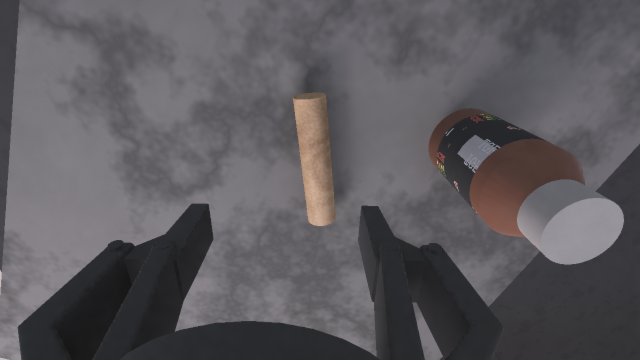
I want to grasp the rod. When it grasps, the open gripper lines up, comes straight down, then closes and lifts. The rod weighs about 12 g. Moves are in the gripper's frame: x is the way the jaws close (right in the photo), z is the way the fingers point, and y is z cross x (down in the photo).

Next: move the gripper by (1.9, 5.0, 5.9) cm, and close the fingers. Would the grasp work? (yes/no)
no
